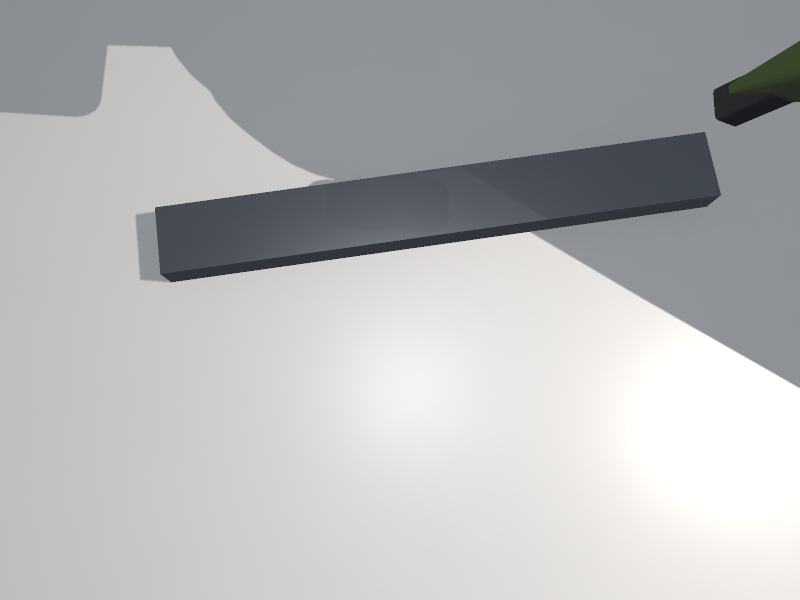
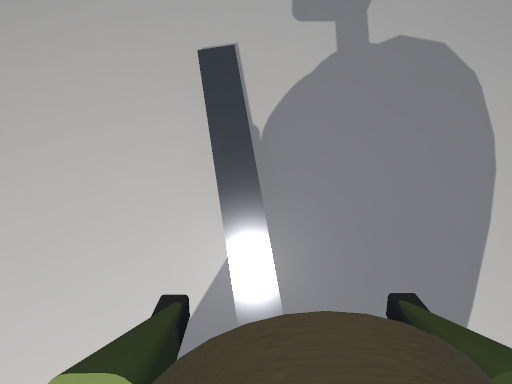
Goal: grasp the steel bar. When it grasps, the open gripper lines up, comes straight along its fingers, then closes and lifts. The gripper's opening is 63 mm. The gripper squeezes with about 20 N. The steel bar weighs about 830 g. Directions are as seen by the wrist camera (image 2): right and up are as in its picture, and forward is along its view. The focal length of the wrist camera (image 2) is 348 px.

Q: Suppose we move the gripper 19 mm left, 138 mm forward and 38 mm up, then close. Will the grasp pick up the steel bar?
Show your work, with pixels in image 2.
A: Open fingertips: [199, 189] and [287, 189]
Their height above the table: 8 mm
Way in: clear.
The fingers overlap it by 10 mm from their tips.
Width at the pads: 30 mm
Once gripped, the pads press on it about 10° from head-on.
Weight: about 830 g
Center of mass: [240, 195]
The pads can hold that.
Answer: Yes.

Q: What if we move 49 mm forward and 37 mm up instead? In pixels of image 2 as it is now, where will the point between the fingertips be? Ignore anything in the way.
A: [278, 190]

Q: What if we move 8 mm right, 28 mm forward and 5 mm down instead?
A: [302, 296]

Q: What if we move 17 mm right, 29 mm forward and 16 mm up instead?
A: [323, 243]

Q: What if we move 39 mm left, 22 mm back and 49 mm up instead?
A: [145, 143]

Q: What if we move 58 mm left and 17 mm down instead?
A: [105, 359]

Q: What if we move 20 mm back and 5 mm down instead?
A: [293, 350]

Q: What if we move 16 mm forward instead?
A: [283, 291]
